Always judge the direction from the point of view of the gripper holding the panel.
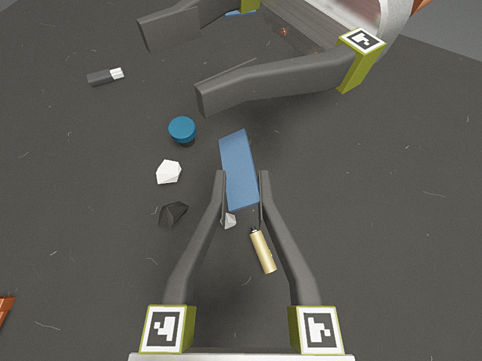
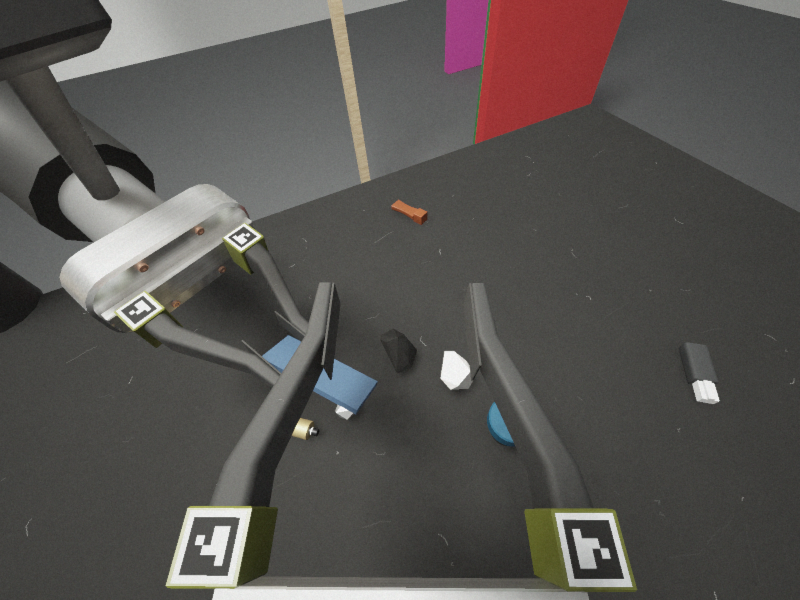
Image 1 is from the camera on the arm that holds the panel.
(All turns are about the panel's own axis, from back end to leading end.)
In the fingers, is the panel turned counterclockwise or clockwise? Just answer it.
counterclockwise
